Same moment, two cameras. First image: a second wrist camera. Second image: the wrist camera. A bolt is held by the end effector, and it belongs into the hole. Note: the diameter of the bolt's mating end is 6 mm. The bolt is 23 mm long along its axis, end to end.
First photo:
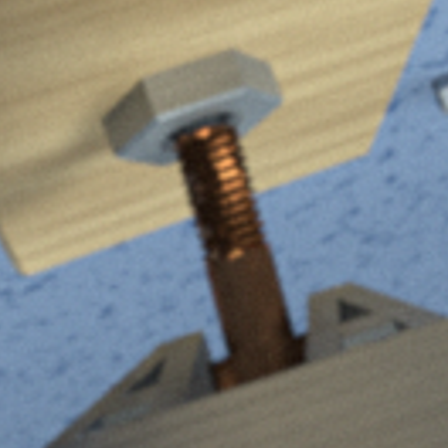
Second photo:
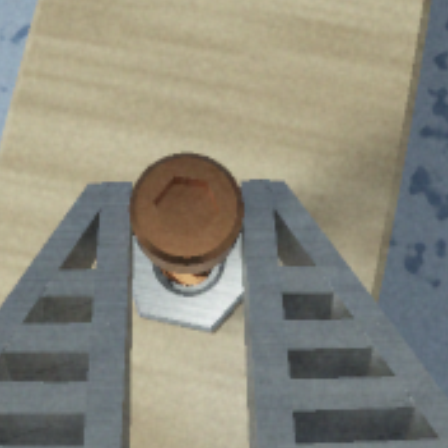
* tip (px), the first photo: (205, 135)
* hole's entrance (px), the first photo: (202, 131)
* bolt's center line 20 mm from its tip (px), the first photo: (268, 368)
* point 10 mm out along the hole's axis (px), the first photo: (241, 239)
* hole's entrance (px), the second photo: (188, 259)
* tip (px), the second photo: (187, 257)
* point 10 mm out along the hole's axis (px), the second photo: (179, 246)
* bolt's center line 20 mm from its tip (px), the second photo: (186, 215)
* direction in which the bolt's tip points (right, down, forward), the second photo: [0.02, 0.20, 0.98]
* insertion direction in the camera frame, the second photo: [0.11, 0.15, 0.98]
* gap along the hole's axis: 0 mm
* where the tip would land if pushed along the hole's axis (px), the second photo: (187, 258)
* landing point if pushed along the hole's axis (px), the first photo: (203, 131)
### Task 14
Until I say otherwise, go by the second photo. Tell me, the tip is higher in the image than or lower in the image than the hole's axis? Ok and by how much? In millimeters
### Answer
0 mm
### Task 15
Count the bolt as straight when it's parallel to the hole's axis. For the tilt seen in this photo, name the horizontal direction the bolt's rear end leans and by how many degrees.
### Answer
Right, 5°
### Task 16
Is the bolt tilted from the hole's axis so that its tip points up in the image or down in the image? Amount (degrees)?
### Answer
down, 3 degrees
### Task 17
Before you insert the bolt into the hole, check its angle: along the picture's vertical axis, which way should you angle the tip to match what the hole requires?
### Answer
Up
